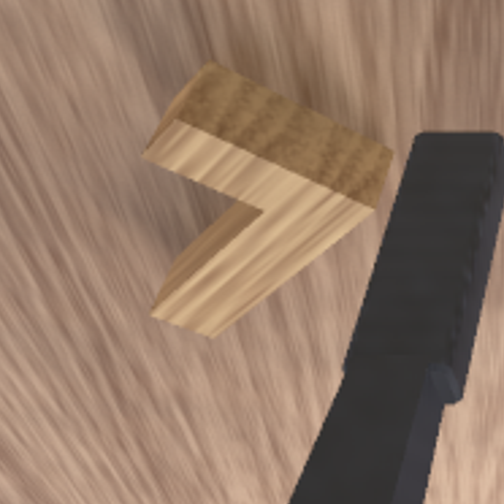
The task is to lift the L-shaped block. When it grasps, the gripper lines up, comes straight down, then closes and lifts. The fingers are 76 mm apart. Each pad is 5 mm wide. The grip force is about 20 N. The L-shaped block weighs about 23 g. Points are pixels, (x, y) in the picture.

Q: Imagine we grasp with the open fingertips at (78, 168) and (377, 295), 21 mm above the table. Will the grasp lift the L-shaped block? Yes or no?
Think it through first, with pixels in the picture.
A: Way in: clear.
Between the pads: nothing. They close 4 mm short of it.
Answer: No
